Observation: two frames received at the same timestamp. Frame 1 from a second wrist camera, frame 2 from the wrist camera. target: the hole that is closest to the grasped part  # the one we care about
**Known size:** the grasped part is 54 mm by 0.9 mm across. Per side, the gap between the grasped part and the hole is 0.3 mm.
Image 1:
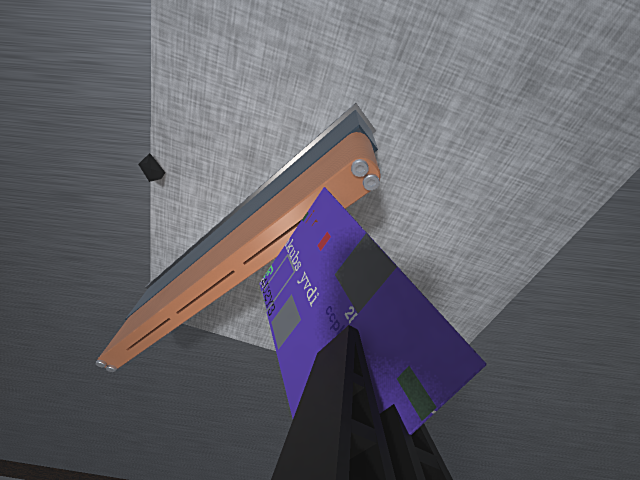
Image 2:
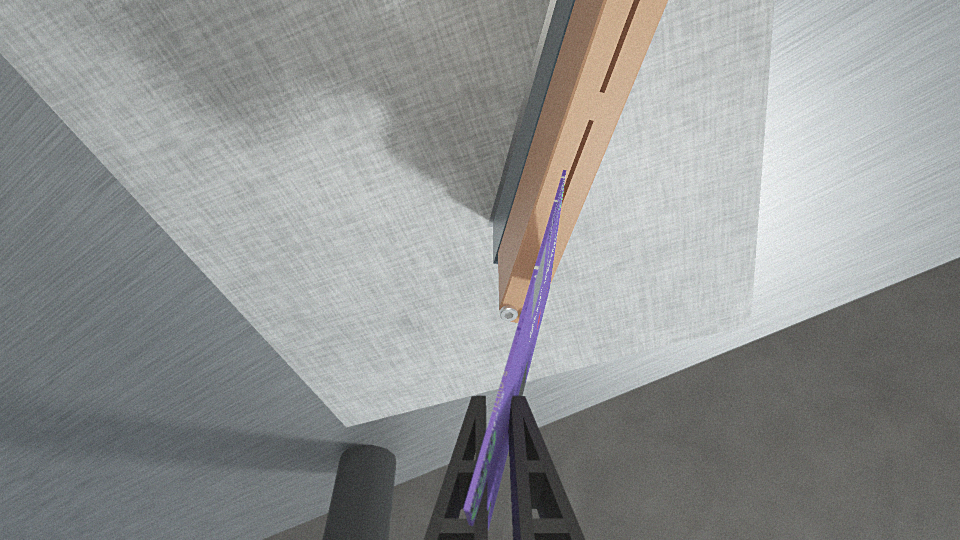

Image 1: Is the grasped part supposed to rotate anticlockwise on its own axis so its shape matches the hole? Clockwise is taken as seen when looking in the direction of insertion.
No
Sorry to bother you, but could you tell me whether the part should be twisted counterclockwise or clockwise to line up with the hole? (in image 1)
Clockwise
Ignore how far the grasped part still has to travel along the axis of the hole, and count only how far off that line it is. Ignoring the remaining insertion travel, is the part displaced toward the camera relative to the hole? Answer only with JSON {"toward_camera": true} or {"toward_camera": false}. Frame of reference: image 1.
{"toward_camera": true}
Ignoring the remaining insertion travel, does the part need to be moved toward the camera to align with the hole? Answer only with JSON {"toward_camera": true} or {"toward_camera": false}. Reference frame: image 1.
{"toward_camera": false}
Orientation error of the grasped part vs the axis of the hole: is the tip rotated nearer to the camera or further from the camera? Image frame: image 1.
Further
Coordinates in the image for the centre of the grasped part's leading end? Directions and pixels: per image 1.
(290, 237)
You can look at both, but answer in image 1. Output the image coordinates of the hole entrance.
(280, 236)
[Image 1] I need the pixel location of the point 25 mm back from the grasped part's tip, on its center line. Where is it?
(306, 272)
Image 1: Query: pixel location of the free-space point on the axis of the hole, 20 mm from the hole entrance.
(273, 263)
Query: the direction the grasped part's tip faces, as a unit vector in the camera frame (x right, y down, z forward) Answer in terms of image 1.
[-0.32, -0.51, 0.80]
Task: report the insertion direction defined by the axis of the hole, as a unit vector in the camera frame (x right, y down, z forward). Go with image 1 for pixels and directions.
[0.05, -0.57, 0.82]
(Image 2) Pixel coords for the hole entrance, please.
(560, 203)
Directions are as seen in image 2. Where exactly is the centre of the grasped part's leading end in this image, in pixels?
(555, 238)
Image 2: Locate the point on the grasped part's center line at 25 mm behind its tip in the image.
(538, 299)
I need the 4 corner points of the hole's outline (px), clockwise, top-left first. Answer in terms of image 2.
(587, 122), (592, 123), (537, 267), (533, 267)
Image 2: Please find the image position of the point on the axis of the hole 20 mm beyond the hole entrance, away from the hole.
(569, 235)
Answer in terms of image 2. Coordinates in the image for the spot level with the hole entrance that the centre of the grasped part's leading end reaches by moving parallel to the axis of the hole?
(552, 224)
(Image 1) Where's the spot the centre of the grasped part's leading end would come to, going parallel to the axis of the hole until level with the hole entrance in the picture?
(292, 227)
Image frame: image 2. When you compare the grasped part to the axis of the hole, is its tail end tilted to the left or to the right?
Left
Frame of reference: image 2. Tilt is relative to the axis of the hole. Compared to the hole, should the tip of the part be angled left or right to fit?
Left.
